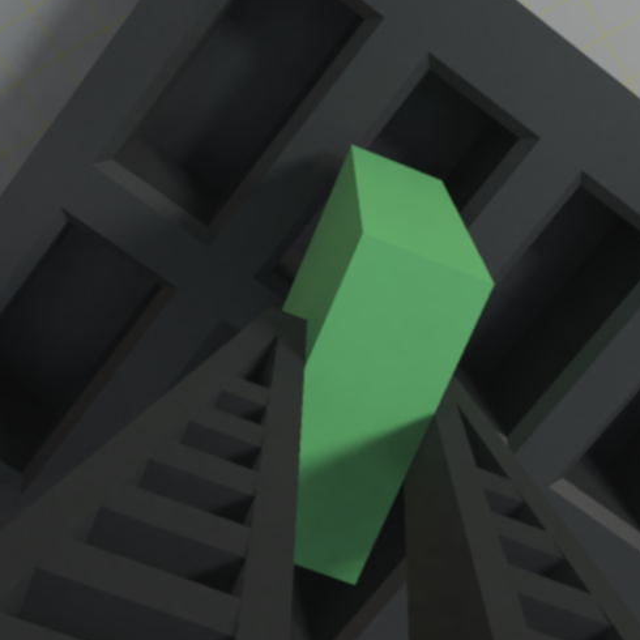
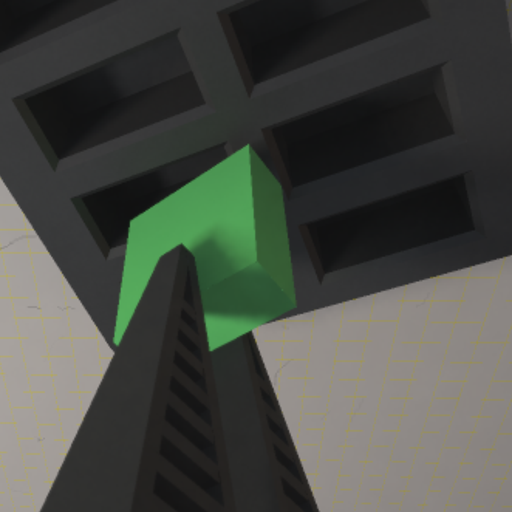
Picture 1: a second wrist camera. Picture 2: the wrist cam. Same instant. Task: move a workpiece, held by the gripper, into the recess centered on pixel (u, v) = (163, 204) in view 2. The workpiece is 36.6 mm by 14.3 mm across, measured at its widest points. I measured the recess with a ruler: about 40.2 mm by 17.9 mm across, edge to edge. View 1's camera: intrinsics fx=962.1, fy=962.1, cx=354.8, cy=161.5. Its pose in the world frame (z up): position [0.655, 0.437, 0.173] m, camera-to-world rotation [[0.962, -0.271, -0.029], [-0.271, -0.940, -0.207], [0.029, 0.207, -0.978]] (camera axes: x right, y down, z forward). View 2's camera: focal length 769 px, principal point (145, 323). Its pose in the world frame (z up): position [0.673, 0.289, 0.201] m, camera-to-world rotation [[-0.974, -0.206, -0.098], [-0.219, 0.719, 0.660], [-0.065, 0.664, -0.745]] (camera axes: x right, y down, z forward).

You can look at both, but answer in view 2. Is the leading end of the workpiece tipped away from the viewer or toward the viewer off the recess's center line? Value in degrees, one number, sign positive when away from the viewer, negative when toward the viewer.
0
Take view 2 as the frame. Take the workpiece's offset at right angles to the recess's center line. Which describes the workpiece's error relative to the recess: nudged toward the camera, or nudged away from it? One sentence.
It's nudged toward the camera.
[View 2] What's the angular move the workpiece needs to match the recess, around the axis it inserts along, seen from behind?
15 degrees clockwise
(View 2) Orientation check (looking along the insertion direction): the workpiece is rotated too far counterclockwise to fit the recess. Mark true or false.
True
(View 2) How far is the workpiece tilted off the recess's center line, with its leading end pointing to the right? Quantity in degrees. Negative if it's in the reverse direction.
0
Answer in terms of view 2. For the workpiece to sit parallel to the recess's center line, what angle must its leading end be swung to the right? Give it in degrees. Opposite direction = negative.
0
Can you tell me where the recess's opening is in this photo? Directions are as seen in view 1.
(395, 209)
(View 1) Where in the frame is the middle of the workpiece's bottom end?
(348, 273)
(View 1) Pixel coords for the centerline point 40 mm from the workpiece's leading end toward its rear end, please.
(357, 390)
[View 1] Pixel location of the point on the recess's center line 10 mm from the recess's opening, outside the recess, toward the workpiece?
(400, 226)
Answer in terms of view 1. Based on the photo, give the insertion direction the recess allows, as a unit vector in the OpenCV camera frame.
[-0.03, -0.21, 0.98]
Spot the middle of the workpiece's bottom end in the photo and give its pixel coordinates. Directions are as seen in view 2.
(204, 203)
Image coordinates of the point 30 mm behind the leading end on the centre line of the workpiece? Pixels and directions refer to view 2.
(202, 277)
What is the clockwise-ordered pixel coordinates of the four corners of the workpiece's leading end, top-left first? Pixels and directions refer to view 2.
(130, 221), (248, 144), (281, 185), (164, 256)
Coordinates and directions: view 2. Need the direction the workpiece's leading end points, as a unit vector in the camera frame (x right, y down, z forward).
[0.07, -0.66, 0.75]
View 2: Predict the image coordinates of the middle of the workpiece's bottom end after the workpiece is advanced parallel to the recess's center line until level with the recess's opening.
(204, 192)
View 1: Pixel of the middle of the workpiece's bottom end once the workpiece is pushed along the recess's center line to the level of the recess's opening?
(348, 262)
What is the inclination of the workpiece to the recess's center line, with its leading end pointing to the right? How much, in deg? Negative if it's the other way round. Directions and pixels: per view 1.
0
